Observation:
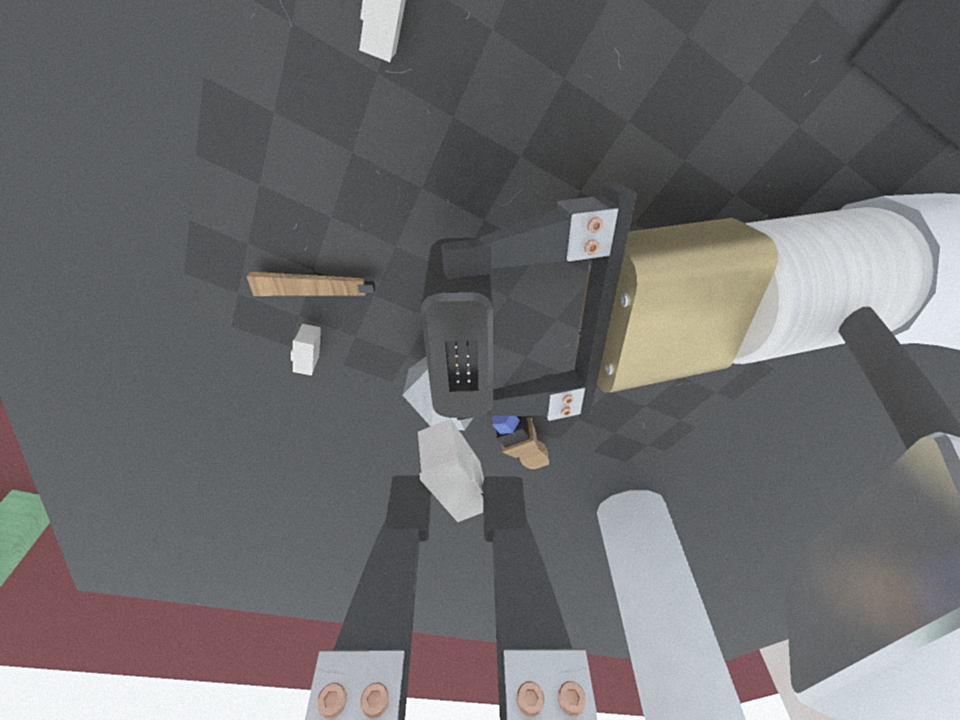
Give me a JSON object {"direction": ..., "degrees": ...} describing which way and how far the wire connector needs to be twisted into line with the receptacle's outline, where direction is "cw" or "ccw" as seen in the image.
{"direction": "cw", "degrees": 21}
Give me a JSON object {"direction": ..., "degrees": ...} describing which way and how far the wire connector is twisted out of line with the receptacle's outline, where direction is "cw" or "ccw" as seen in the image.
{"direction": "ccw", "degrees": 21}
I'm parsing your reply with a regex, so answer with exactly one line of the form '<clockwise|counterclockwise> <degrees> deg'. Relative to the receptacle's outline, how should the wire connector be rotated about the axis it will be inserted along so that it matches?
clockwise 21 deg
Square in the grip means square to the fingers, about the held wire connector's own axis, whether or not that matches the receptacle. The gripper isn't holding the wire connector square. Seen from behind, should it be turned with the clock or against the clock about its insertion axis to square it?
It should be turned with the clock.
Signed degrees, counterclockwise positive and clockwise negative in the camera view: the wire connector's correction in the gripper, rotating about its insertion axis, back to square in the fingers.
-25°
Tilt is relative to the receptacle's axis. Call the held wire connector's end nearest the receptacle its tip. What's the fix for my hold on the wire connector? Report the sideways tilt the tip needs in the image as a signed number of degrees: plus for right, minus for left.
9°
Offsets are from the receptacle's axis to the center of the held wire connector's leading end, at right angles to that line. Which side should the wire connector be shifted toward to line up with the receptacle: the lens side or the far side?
the lens side
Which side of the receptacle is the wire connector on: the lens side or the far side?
the far side
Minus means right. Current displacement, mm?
3.6 mm
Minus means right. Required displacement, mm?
-3.6 mm
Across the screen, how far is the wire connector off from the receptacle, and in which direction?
3.6 mm to the left
